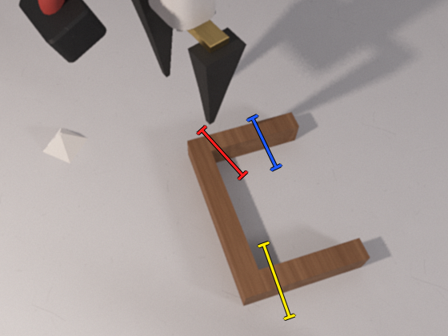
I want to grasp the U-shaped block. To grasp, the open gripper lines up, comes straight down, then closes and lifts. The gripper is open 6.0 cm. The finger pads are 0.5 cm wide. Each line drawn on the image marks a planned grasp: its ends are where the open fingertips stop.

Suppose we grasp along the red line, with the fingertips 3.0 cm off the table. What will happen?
The fingers miss it, and close on air.
